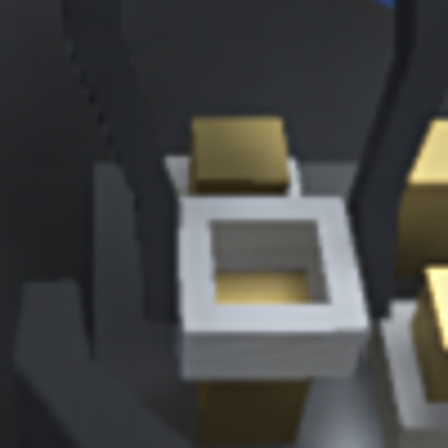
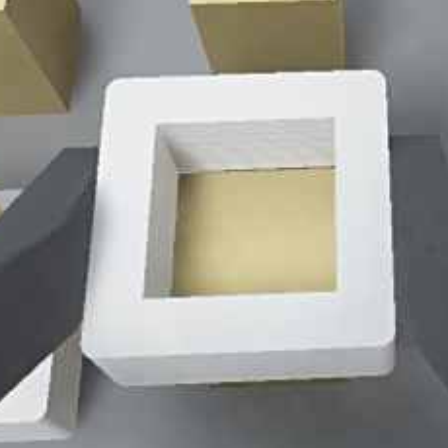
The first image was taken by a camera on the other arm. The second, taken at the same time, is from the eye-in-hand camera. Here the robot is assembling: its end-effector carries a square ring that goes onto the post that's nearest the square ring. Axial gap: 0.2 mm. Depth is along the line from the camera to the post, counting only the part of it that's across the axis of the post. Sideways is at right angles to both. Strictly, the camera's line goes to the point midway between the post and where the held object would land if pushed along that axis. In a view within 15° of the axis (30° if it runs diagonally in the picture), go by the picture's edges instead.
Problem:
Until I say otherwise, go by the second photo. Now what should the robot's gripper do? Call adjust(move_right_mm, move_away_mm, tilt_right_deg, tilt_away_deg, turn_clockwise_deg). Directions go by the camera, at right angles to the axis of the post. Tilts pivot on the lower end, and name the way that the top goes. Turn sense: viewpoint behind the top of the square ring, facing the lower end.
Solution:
adjust(-0.2, 0.1, 0, 0, 0)
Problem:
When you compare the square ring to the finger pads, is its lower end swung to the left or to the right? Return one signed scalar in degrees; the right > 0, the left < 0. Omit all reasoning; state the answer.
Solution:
0
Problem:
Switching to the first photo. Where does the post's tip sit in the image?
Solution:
(261, 310)
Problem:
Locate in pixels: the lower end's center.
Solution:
(260, 309)
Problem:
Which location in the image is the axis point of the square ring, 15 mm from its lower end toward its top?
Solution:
(266, 268)
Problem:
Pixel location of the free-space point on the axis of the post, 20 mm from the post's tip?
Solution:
(270, 254)
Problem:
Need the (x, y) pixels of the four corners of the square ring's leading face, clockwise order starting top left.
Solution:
(171, 246), (331, 246), (355, 377), (179, 380)
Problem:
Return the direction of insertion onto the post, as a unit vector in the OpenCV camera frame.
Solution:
[-0.02, 0.68, 0.73]
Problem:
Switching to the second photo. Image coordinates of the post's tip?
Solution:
(256, 246)
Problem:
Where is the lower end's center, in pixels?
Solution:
(257, 246)
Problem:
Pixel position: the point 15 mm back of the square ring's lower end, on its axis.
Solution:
(245, 211)
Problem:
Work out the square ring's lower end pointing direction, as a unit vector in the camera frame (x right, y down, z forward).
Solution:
[-0.01, 0.46, 0.89]
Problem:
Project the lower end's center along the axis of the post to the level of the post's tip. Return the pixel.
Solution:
(258, 246)
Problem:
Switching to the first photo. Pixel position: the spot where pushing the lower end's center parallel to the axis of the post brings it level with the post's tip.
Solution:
(260, 310)
